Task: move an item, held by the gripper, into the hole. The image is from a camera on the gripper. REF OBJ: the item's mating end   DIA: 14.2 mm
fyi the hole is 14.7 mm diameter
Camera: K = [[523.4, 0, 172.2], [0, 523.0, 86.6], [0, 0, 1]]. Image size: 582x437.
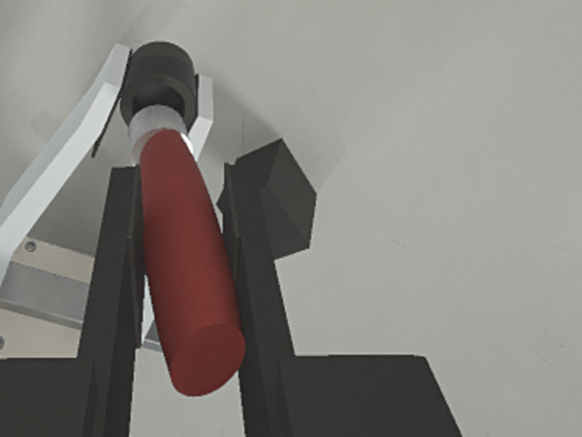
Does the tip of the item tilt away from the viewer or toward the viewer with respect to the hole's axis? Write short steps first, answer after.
Tip at (156, 130)
50 mm back along its center line: (185, 261)
If it were straight, that would be at (146, 290)
The difference has a component of 27.1 px toward the viewer
At about 4.41 px/mm, that's 27.1 / 4.41 = 6.1 mm
Its back end leans asin(6.1 / 50) = 7° that way, so its tip points away from the viewer
Answer: away
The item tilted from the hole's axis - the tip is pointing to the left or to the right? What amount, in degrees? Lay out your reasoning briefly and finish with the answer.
Tip at (156, 130)
50 mm back along its center line: (185, 261)
If it were straight, that would be at (146, 290)
The difference has a component of 36.8 px to the right
At about 6.1 px/mm, that's 36.8 / 6.1 = 6.0 mm
Its back end leans asin(6.0 / 50) = 7° that way, so its tip points to the left
Answer: 7° left
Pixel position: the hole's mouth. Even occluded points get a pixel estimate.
(158, 108)
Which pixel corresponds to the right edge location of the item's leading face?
(183, 130)
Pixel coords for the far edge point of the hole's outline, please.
(156, 131)
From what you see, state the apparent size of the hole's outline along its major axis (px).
55
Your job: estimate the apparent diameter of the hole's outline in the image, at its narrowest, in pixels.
47
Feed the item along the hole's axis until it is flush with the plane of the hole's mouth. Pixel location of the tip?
(157, 108)
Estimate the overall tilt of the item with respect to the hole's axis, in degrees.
10
